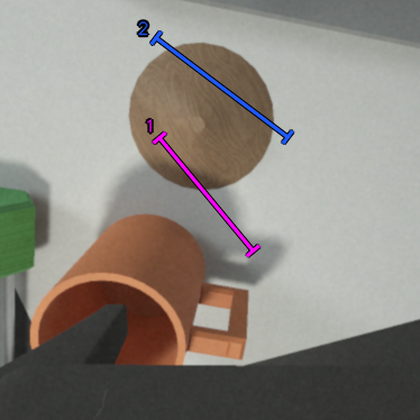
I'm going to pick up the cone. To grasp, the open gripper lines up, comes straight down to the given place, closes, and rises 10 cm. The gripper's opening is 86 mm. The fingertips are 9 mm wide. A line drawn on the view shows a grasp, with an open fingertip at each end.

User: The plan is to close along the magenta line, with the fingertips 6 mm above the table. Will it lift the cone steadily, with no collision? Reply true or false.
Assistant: false
